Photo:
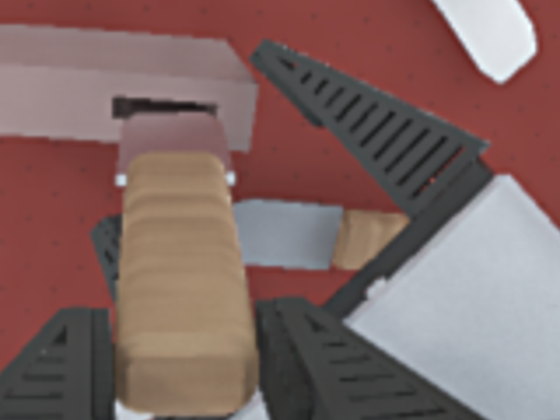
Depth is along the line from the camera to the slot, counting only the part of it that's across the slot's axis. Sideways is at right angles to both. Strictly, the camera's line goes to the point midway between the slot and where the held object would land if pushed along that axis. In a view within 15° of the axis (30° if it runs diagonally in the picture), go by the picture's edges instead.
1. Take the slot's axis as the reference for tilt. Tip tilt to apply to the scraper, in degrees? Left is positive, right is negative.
+5°

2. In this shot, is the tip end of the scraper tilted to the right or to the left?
It's tilted to the right.

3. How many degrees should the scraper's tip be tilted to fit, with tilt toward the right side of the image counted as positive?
-5°

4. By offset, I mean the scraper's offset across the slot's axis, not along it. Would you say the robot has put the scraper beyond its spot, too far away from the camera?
No

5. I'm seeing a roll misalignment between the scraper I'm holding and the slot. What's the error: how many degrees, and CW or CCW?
7° CCW

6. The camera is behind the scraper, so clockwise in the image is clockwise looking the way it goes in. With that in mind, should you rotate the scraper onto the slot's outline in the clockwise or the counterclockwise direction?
Rotate it in the clockwise direction.
